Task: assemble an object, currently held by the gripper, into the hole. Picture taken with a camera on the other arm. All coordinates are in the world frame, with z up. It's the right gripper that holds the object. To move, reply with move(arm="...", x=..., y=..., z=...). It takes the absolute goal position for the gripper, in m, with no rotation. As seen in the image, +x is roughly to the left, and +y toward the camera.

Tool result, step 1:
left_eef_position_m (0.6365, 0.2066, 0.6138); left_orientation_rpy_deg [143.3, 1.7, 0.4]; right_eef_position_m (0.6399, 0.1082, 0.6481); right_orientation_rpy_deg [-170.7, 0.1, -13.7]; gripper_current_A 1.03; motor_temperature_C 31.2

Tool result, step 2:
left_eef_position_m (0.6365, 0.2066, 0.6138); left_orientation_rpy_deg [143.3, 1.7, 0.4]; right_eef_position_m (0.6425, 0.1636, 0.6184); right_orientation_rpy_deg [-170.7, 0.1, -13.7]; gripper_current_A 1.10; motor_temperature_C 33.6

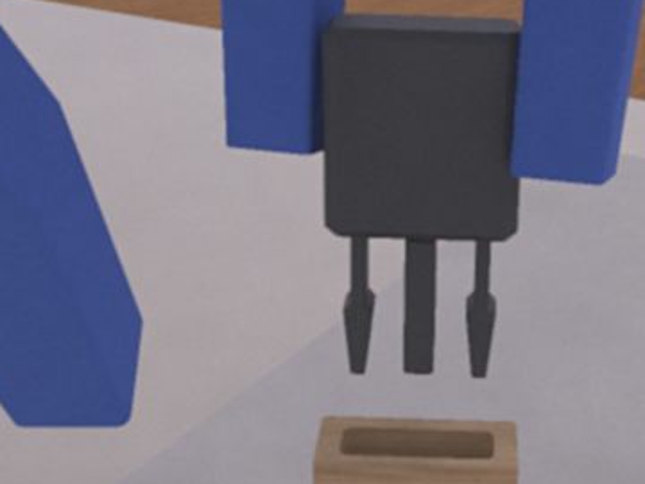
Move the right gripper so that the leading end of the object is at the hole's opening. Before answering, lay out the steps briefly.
Now at (0.6425, 0.1636, 0.6184)
Move by (0.0000, 0.0002, -0.0100)
x: 0.6425 + 0.0000 = 0.6425
y: 0.1636 + 0.0002 = 0.1638
z: 0.6184 - 0.0100 = 0.6084
=> move(arm="right", x=0.6425, y=0.1638, z=0.6084)

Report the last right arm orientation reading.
[-170.7, 0.1, -13.7]
